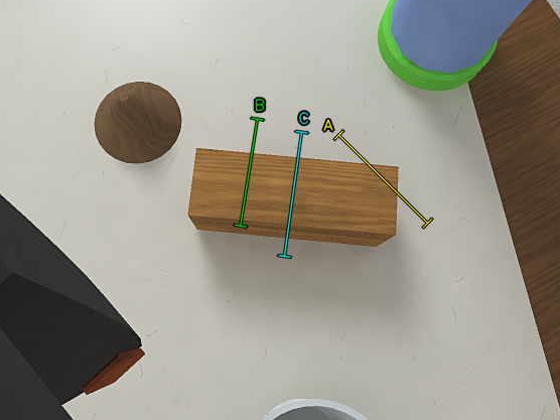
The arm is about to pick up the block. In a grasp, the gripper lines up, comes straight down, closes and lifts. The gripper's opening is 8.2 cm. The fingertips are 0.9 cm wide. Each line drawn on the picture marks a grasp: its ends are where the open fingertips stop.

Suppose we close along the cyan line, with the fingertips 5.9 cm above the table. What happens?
The fingers miss it, and close on air.
